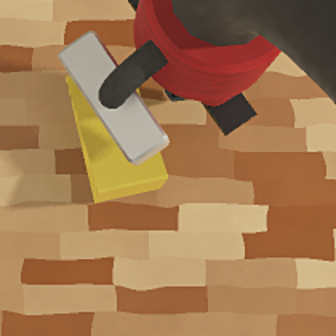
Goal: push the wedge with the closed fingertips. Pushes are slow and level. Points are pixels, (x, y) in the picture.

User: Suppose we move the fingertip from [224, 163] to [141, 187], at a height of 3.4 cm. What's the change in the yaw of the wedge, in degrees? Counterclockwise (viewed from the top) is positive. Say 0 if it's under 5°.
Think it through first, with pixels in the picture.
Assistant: In the picture, it goes mostly left.
The center of mass is at [118, 146]. Projected to the push's height, it's at [120, 141].
The push's line passes below the center of mass.
Pushing left, below the center of mass, turns it clockwise.
Answer: -20
